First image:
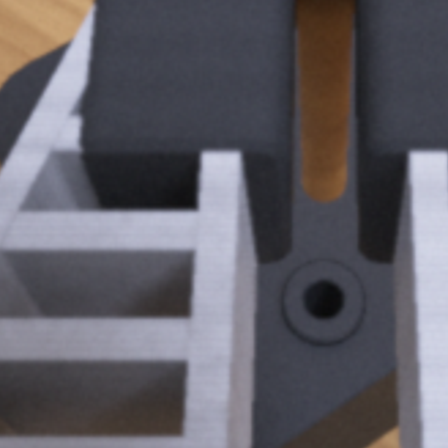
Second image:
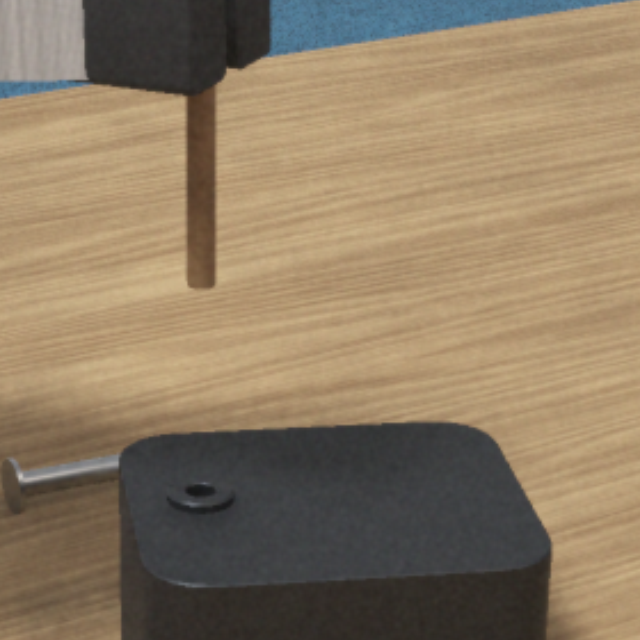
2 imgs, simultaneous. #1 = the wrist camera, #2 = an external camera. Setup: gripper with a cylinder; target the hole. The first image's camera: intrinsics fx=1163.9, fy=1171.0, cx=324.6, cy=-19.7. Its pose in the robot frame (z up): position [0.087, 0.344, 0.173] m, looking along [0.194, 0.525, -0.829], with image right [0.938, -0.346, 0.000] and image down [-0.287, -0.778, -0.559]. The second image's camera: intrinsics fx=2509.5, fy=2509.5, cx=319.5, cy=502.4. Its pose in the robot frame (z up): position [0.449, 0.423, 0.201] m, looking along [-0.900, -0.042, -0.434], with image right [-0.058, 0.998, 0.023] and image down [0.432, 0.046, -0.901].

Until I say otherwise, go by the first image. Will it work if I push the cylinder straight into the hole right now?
Yes. It's lined up and straight, so push it straight in.
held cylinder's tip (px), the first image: (324, 181)
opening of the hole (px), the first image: (323, 299)
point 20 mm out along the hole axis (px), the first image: (323, 235)
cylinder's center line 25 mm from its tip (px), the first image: (324, 48)
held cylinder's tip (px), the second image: (201, 284)
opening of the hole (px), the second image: (200, 489)
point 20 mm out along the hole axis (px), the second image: (201, 369)
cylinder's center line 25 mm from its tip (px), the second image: (201, 120)
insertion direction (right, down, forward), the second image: [-0.02, 0.90, 0.43]
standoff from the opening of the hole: 34 mm
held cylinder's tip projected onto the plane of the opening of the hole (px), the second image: (200, 489)
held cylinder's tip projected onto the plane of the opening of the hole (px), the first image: (324, 298)
